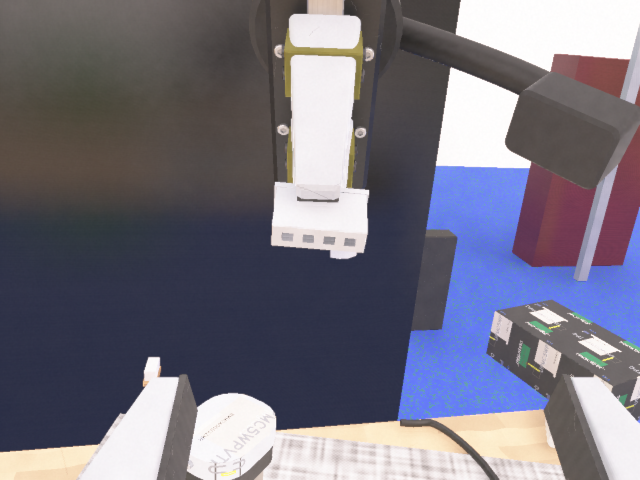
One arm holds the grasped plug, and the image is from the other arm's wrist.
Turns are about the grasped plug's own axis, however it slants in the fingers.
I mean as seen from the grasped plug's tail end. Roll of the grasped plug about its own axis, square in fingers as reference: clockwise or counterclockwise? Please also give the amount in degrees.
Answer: Counterclockwise, 4°
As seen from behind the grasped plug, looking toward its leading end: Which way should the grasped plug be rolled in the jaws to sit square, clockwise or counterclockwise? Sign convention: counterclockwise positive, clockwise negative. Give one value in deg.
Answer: -4
